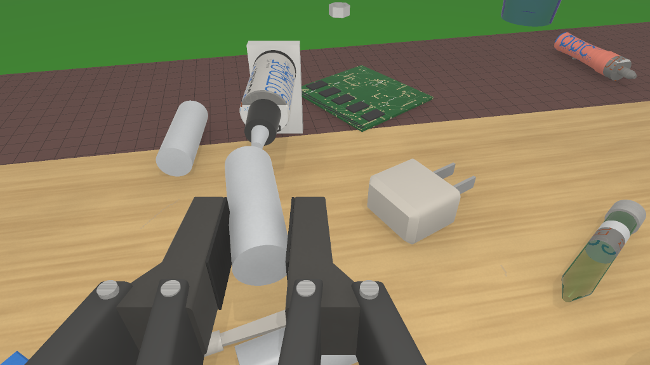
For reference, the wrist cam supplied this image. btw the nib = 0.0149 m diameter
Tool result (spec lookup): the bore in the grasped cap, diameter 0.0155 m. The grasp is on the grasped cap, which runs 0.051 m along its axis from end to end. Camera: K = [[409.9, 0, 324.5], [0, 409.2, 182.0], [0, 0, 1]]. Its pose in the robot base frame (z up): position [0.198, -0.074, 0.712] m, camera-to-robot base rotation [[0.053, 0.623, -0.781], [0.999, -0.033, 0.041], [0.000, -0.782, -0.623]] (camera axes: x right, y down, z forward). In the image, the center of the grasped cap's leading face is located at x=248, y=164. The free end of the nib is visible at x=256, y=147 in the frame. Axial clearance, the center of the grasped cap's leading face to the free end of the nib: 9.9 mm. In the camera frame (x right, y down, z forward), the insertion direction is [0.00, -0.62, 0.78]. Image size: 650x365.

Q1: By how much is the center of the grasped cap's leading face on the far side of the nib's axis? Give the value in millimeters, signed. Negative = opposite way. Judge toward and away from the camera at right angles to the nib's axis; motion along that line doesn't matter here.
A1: 2

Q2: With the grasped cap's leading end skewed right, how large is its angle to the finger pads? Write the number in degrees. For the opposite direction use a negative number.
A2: -13

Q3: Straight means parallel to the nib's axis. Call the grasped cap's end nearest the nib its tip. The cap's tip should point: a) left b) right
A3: b

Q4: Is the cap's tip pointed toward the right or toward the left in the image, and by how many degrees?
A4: Toward the left, 13°

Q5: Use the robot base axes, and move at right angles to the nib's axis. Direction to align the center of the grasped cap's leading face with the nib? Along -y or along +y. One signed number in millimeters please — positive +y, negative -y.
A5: 2

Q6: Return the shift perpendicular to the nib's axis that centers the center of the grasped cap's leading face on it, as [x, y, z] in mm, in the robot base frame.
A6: [0.1, 2.2, 1.7]

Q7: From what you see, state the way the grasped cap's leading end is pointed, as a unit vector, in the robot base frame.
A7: [-0.98, -0.18, 0.01]

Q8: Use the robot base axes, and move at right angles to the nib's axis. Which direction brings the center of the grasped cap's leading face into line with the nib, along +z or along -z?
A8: +z
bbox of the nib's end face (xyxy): [251, 142, 262, 151]
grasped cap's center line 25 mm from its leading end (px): x=254, y=207
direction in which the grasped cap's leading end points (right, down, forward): [-0.23, -0.62, 0.75]
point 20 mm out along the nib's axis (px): x=249, y=177
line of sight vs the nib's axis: 35 degrees
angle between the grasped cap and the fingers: 13 degrees
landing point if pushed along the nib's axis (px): x=251, y=150
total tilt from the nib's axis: 13 degrees
